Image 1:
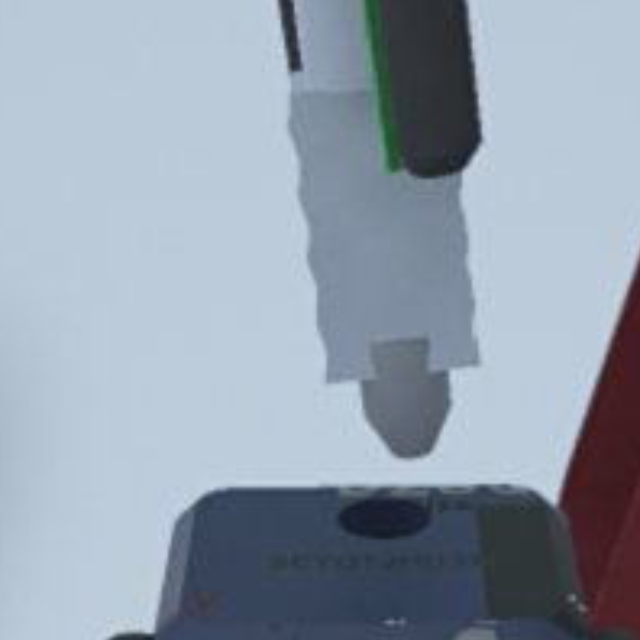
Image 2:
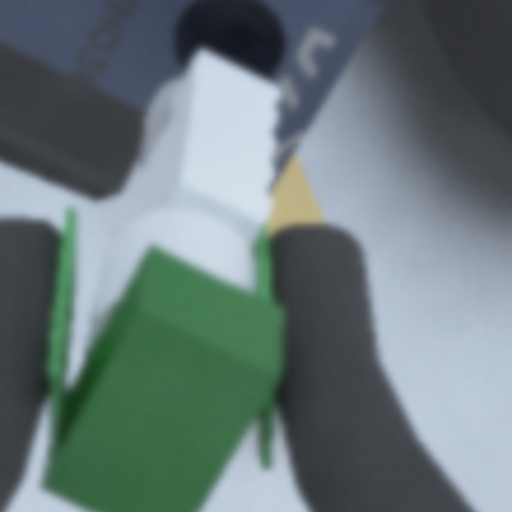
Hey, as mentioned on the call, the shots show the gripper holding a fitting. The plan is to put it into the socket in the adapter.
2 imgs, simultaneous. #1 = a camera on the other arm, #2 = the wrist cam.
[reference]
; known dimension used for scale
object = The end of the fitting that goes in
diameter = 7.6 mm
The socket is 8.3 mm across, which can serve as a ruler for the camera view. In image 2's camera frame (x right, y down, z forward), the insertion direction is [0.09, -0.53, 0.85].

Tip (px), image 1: (412,449)
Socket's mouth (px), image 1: (384,518)
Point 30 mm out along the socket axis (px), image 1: (382,176)
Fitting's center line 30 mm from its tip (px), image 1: (370,98)
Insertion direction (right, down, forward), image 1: [0.02, 0.85, 0.52]
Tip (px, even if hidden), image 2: (202,106)
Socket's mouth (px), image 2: (229,42)
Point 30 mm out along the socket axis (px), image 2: (200,240)
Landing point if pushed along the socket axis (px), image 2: (208,66)
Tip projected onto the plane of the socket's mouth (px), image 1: (412,520)
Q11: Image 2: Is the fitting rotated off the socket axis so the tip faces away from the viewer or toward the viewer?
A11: Away
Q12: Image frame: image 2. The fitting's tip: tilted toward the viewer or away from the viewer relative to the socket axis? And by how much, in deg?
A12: Away, 7°
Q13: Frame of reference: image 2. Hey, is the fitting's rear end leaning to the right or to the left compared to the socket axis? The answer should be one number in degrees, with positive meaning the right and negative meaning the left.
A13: 0
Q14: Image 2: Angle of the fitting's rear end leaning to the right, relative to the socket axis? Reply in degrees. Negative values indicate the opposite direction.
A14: 0
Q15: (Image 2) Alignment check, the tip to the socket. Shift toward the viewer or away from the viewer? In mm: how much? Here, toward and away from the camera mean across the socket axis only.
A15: Toward, 2 mm
